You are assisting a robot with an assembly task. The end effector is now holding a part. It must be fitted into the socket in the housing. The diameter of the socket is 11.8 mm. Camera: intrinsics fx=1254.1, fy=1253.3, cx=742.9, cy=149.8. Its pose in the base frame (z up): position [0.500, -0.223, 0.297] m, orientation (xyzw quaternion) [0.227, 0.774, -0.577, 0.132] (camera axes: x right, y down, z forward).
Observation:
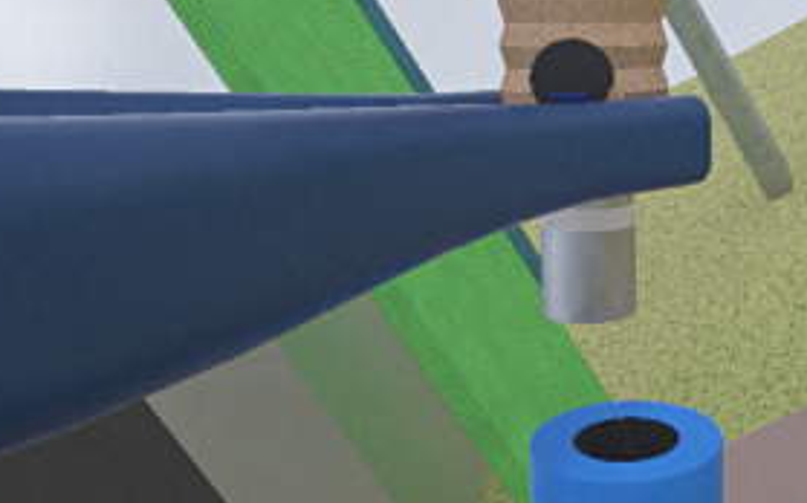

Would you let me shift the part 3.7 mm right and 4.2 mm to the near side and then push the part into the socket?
No. Tilt the part's back end 6 deg to the near side, pivoting on its tip. Then make that move, and slide it straight in.

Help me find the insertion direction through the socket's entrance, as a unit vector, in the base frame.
[0.48, 0.03, -0.88]

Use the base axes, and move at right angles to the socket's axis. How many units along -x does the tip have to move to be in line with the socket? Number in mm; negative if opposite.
3.0

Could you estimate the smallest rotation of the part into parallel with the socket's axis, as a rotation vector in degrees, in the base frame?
[-5, 1, -3]
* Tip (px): (590, 313)
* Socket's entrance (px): (626, 438)
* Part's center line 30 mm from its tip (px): (584, 41)
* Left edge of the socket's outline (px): (572, 441)
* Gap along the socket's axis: 13.2 mm
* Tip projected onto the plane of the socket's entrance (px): (593, 424)
